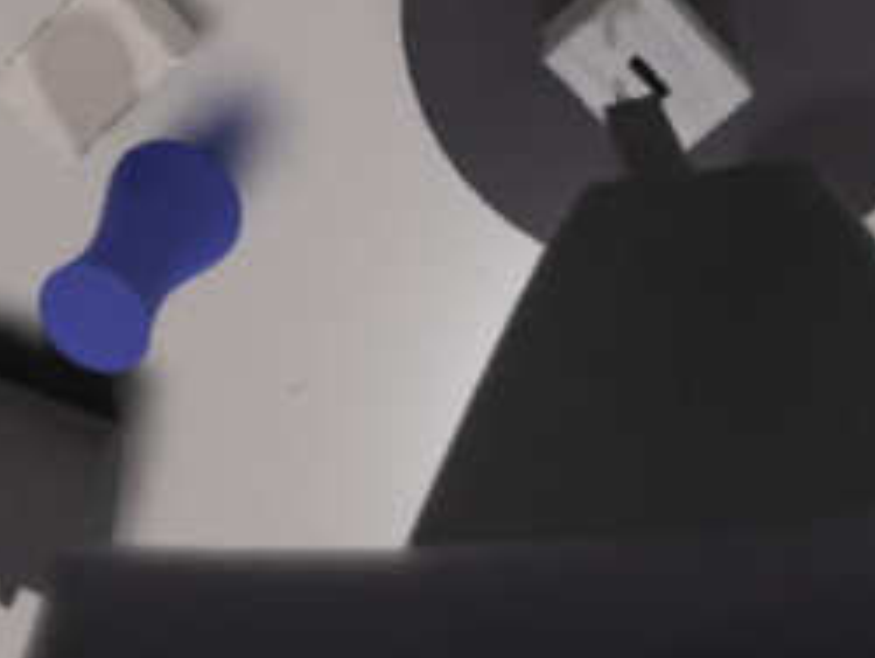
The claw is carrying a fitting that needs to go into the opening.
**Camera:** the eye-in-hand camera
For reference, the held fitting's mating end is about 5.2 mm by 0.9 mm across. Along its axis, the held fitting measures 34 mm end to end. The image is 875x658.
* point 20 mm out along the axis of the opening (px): (666, 153)

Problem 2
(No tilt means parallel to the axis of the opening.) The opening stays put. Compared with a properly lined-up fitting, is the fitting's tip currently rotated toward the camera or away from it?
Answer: The tip is rotated 14° toward the camera.

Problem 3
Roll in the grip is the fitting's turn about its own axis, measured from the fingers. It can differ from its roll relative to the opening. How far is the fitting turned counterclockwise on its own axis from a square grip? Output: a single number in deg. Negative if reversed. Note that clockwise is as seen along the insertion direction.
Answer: 0

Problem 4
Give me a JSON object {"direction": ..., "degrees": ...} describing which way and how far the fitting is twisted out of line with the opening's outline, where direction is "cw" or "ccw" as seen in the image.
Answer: {"direction": "cw", "degrees": 31}
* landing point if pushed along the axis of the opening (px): (618, 80)
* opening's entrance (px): (649, 77)
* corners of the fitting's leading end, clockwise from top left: (612, 79), (621, 77), (629, 119), (620, 121)

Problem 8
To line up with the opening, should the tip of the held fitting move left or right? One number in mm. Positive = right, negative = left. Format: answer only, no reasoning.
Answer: 3.2

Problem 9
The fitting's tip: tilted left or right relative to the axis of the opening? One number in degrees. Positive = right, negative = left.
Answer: -8

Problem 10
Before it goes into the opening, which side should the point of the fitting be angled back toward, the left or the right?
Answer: It should be angled back toward the right.
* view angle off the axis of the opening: 19 degrees
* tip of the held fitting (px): (620, 99)
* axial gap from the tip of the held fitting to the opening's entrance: 5.7 mm

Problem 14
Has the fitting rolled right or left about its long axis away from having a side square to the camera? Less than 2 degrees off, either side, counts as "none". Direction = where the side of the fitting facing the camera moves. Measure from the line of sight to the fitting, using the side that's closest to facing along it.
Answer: right
